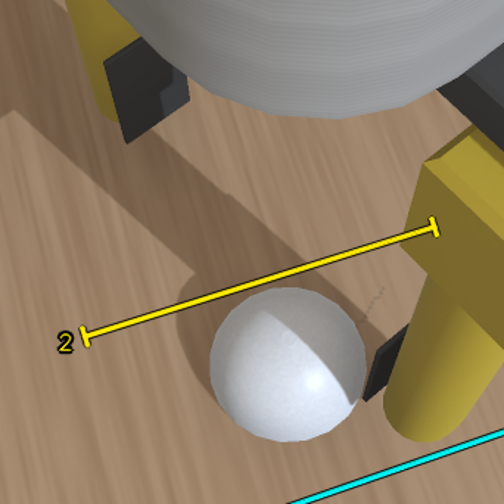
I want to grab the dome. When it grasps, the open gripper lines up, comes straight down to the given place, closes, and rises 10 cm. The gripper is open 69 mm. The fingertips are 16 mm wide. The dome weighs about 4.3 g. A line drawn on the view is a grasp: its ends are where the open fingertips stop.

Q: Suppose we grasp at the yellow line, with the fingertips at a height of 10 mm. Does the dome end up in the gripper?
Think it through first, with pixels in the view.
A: Open fingertips: (84, 336) and (434, 226)
Way in: clear.
The fingers overlap it by 4 mm from their tips.
They meet a corner or a slope.
That's too steep for friction to hold.
Answer: No.
